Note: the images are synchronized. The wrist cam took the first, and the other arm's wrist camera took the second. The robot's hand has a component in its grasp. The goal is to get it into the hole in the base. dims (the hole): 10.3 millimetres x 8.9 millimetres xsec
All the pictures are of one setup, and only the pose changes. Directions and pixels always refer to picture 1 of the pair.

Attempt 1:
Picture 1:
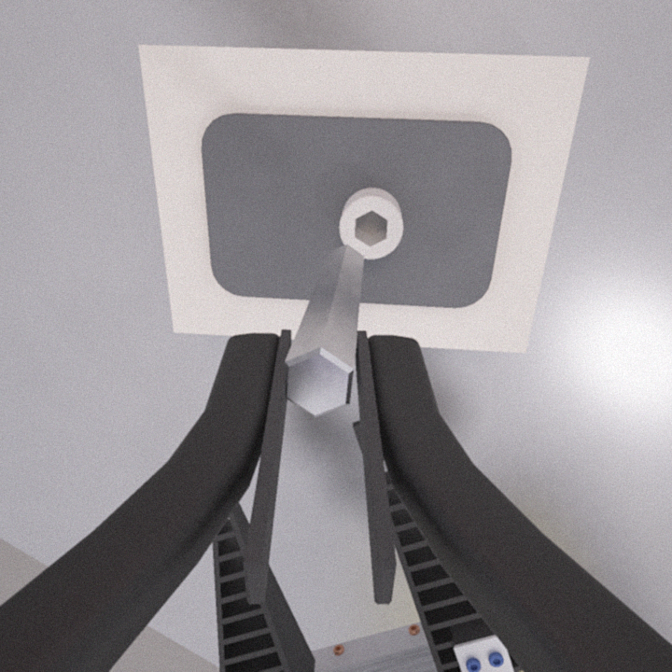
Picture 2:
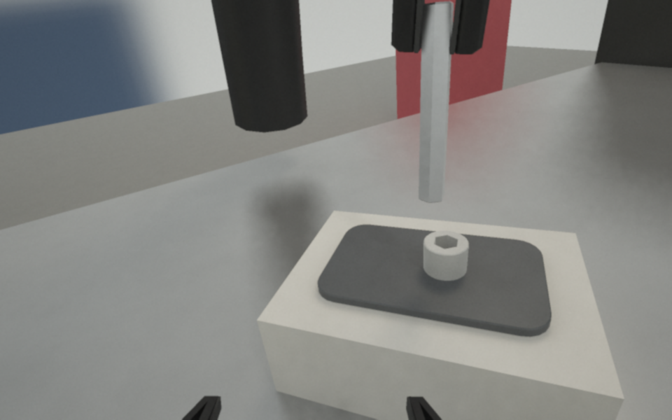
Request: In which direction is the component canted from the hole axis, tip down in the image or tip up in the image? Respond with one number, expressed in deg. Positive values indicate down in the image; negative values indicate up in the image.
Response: 5

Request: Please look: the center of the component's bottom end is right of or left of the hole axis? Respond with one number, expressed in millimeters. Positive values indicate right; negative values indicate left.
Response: -5.8

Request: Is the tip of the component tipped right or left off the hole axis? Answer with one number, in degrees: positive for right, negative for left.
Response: 0

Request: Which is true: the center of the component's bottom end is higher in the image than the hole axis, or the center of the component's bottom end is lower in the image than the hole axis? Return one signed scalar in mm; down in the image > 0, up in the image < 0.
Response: 3.3
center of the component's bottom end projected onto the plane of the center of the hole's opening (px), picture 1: (349,240)
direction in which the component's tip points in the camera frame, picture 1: [0.07, -0.36, 0.93]
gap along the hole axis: 21.1 mm

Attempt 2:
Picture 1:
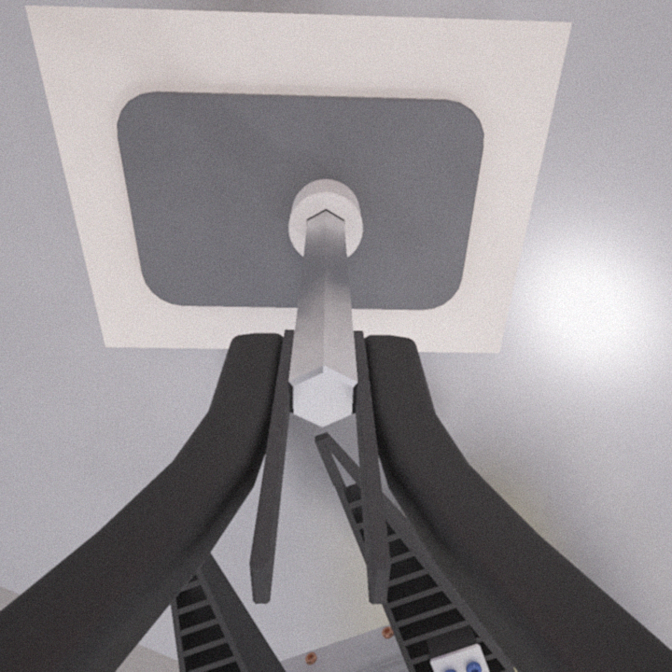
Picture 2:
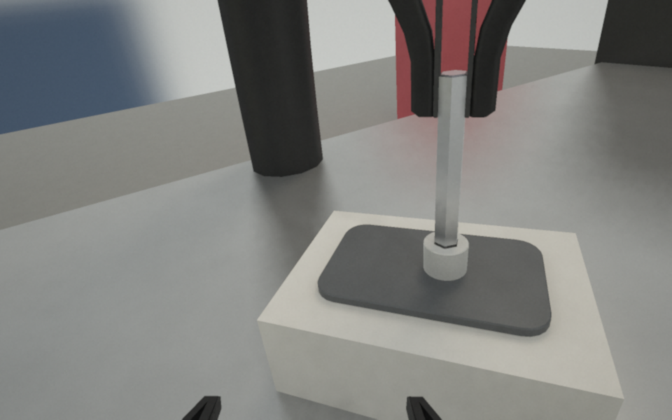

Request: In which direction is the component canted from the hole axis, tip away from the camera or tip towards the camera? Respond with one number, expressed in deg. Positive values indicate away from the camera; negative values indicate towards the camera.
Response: 0

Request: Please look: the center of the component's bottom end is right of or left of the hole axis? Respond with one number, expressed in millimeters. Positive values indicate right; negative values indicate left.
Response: 0.0

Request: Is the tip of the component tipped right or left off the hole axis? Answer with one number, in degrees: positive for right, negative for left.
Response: 0

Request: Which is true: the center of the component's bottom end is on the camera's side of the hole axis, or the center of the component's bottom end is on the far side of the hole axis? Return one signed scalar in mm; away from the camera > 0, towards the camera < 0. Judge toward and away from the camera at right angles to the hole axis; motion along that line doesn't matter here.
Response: 0.0
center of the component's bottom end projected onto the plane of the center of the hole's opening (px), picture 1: (325,230)
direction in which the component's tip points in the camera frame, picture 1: [-0.01, -0.50, 0.86]
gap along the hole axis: 0.6 mm

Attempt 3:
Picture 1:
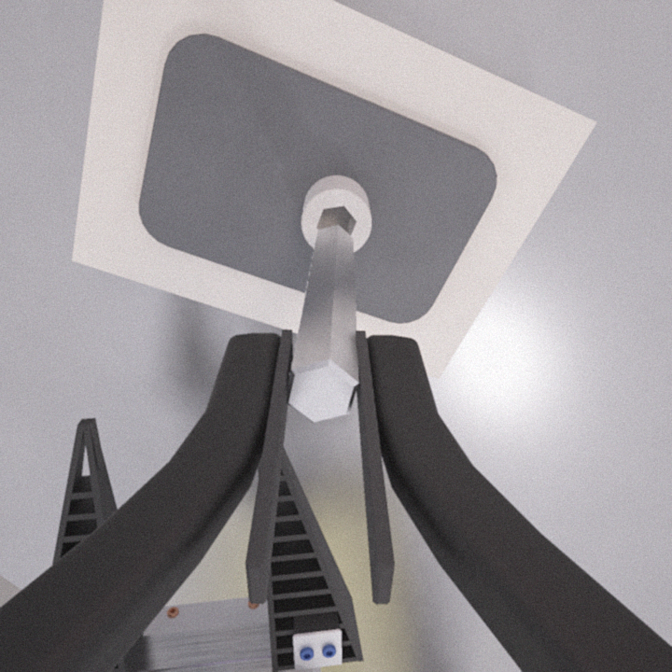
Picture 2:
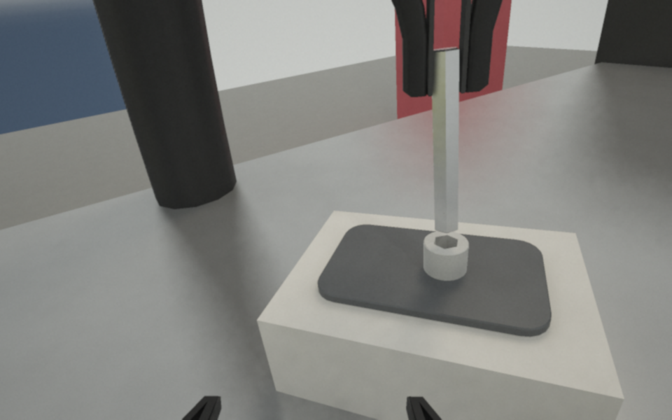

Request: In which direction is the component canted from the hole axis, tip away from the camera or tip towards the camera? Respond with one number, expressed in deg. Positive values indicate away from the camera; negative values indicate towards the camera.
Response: 5

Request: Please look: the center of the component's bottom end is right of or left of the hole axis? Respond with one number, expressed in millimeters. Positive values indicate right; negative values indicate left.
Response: -0.7

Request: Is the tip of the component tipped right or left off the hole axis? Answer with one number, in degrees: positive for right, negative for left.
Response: 1

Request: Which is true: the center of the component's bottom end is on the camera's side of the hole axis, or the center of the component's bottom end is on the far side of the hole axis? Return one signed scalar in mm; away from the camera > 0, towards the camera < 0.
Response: 1.9
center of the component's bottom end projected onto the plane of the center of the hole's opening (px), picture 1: (333,231)
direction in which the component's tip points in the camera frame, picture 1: [0.02, -0.45, 0.89]
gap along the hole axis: 7.8 mm

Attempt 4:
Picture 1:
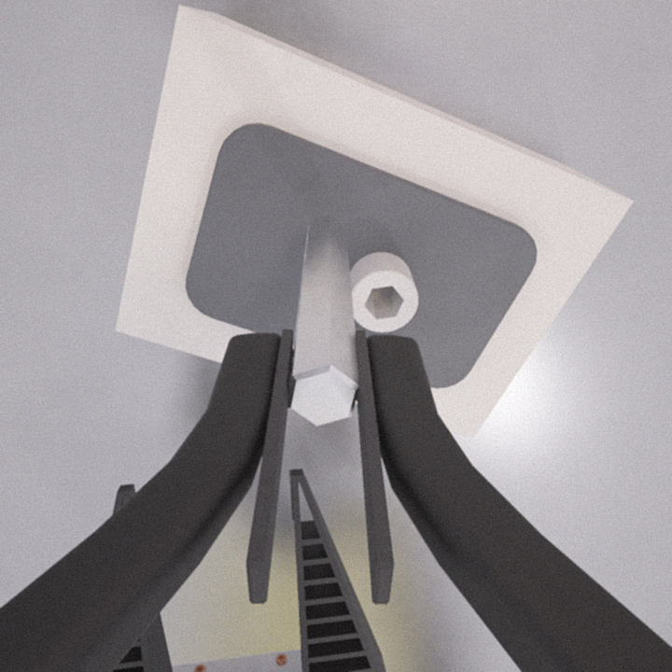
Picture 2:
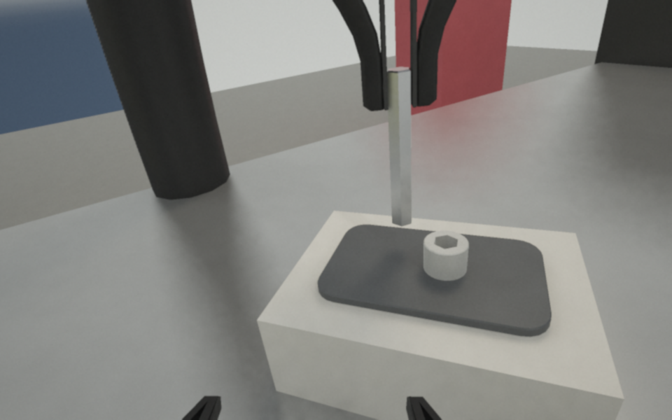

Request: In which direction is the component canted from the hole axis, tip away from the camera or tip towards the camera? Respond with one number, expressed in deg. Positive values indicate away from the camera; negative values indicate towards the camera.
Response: 1

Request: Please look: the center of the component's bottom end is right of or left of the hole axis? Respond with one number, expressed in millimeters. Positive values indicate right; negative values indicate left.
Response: -12.2

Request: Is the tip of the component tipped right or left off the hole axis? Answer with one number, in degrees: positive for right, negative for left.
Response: 0

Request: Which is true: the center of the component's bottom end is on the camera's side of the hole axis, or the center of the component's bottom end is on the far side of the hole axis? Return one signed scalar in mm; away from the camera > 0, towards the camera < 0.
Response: -20.1
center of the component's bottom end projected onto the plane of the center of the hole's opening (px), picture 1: (325,233)
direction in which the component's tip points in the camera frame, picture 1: [-0.01, -0.49, 0.87]
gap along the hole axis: 0.2 mm

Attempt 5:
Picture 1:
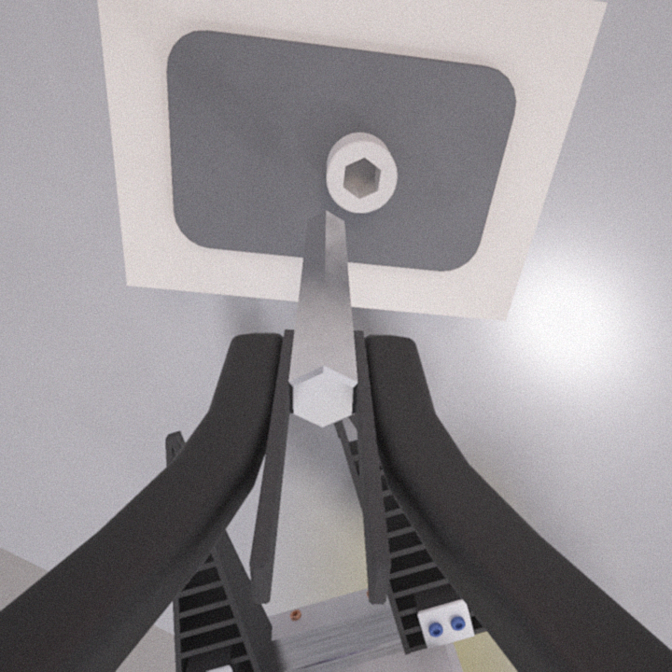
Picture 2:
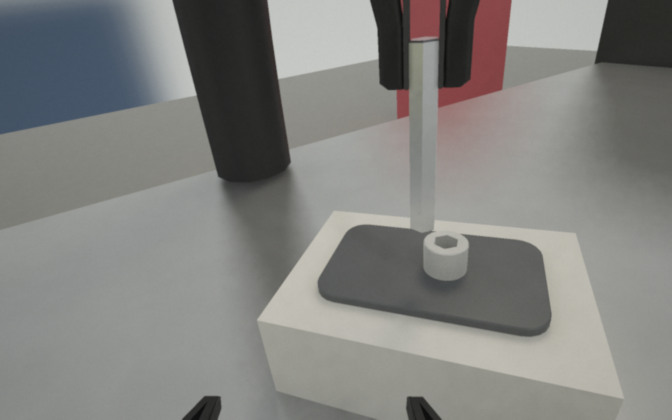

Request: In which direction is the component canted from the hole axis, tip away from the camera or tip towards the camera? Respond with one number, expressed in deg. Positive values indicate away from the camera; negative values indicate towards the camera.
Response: 0

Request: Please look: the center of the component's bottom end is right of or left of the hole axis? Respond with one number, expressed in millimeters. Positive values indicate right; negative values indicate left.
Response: -9.8

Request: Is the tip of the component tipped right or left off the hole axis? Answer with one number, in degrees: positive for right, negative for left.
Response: 0

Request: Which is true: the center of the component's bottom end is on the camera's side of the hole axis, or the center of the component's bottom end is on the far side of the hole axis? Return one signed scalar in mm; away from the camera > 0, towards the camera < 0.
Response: 8.0
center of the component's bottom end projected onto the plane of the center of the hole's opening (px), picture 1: (326,214)
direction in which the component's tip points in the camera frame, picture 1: [-0.01, -0.51, 0.86]
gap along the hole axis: 12.4 mm

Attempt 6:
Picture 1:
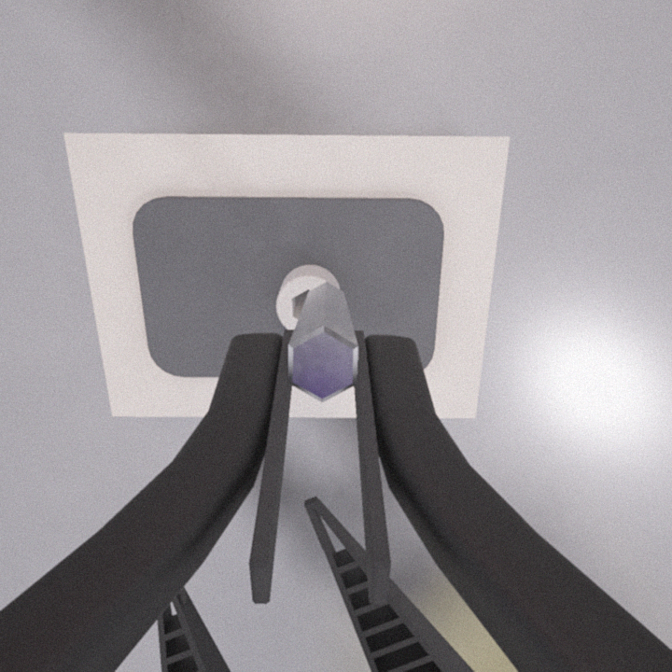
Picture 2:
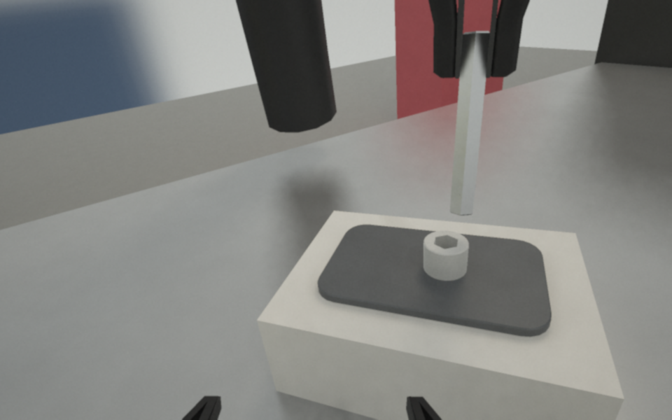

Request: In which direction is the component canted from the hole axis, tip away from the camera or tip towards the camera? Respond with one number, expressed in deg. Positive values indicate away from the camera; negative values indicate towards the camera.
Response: 10

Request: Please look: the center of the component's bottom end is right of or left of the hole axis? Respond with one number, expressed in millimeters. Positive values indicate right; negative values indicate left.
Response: 4.4

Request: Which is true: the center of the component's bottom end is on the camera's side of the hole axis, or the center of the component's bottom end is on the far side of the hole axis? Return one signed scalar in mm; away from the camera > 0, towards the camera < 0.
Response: -5.9
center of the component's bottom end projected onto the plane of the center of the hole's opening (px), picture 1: (326,288)
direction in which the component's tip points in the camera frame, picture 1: [-0.01, -0.19, 0.98]
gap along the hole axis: 11.3 mm
